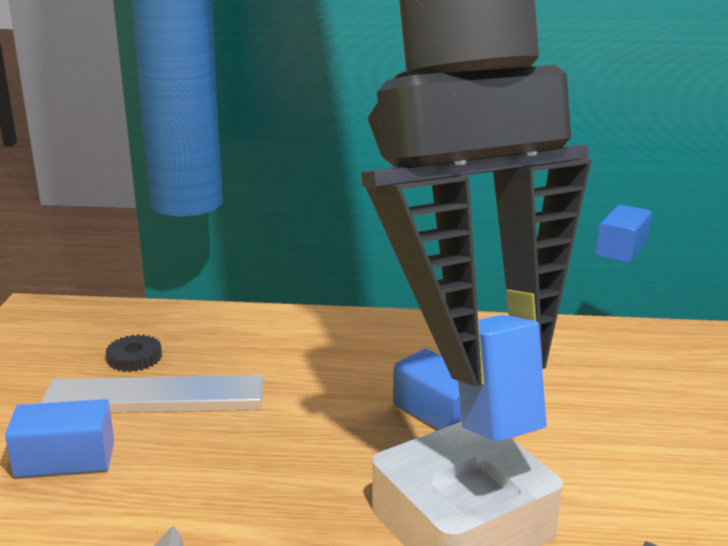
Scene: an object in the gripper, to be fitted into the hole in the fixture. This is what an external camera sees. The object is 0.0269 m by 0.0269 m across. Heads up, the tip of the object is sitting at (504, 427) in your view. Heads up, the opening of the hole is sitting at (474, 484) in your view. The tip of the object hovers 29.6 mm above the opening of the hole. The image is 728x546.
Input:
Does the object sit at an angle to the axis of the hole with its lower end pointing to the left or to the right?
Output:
Right

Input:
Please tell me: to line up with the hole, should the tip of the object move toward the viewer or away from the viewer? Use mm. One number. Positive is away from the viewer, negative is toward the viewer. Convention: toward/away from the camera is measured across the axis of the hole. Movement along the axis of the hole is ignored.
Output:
-2.5

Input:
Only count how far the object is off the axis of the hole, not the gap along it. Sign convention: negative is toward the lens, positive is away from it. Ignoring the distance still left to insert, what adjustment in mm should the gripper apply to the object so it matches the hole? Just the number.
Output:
-2.5

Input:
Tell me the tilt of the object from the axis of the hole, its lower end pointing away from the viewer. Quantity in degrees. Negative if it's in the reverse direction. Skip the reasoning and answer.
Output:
-16

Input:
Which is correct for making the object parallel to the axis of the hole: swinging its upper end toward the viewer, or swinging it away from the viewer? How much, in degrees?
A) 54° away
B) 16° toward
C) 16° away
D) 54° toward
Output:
B

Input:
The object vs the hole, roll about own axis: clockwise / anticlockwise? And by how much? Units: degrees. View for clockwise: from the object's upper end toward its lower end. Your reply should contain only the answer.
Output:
3° clockwise

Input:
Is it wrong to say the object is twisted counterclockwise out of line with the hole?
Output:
Yes

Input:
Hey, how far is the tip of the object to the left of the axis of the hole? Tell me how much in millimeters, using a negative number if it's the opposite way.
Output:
-10.4

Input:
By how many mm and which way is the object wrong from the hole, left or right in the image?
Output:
10.4 mm right

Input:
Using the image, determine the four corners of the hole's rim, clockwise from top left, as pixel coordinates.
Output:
(424, 477), (480, 454), (525, 492), (467, 518)

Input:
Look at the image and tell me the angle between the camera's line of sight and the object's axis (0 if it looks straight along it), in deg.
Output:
71

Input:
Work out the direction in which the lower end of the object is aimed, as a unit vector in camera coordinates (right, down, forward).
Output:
[0.11, 0.98, 0.14]

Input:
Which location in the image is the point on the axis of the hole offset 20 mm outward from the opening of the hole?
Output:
(477, 446)

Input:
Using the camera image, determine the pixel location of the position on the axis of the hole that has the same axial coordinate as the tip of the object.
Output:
(478, 428)

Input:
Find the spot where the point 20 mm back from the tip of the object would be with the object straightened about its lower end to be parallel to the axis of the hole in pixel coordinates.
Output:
(507, 386)
